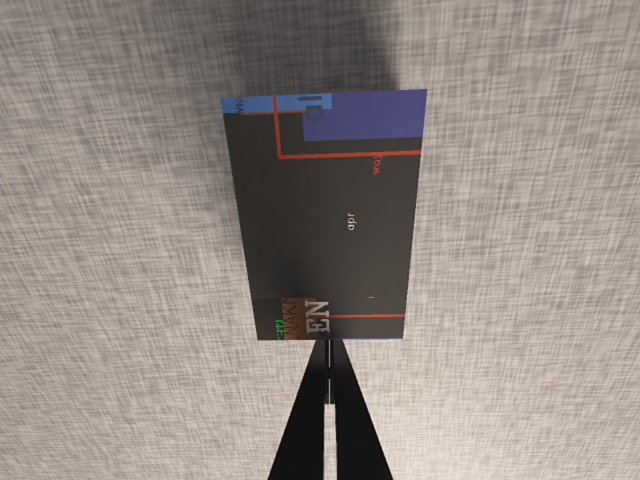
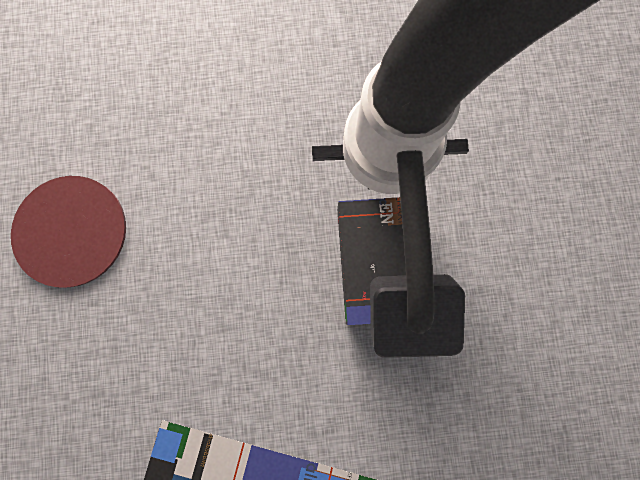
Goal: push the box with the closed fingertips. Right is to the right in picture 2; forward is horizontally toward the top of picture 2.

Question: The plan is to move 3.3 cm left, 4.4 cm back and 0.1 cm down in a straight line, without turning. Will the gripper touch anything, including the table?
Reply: Yes
